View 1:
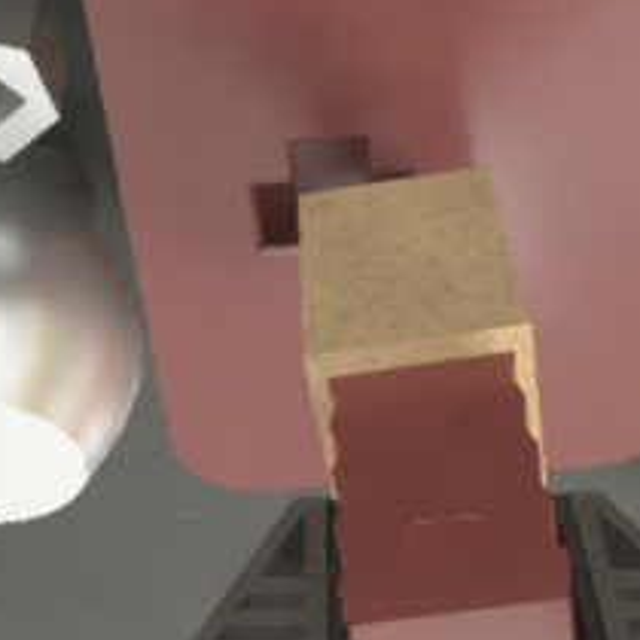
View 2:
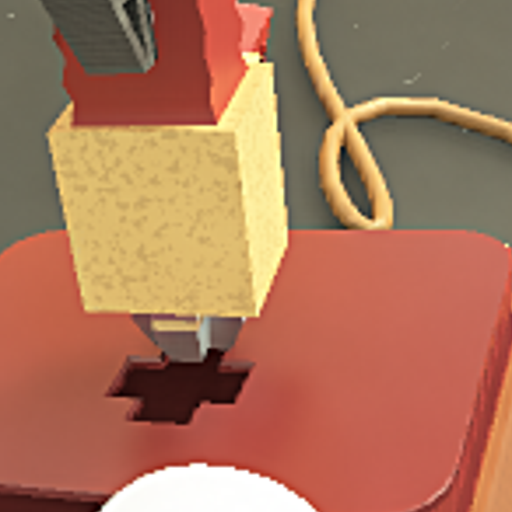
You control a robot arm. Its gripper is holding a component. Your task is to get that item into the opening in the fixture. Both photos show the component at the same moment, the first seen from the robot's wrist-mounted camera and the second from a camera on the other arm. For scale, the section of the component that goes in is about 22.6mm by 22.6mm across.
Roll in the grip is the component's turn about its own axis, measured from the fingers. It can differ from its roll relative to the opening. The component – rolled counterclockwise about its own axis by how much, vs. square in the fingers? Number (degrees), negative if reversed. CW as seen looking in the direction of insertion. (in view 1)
7
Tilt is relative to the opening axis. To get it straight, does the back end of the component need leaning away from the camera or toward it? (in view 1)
Toward the camera
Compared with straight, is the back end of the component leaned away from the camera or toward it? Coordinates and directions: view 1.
Away from the camera
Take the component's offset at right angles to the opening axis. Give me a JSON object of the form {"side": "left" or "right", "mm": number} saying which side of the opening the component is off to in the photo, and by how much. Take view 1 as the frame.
{"side": "right", "mm": 10}
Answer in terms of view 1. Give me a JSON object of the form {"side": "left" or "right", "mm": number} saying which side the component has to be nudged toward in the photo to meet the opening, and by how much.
{"side": "left", "mm": 10}
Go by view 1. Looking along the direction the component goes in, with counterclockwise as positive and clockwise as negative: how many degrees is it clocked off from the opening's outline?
4°
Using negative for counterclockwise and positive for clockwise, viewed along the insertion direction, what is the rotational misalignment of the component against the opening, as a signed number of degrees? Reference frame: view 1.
-4°
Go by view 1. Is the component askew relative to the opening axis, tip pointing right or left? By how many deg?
Left, 1 degree
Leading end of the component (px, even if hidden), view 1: (398, 222)
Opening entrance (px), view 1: (337, 213)
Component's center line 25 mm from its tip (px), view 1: (412, 315)
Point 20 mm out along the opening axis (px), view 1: (338, 278)
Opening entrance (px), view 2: (179, 379)
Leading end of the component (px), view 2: (197, 339)
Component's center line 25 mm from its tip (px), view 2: (181, 231)
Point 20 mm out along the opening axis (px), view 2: (159, 295)
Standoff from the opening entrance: 3 mm
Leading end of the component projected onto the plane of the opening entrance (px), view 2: (199, 350)
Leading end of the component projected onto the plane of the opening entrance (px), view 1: (397, 214)
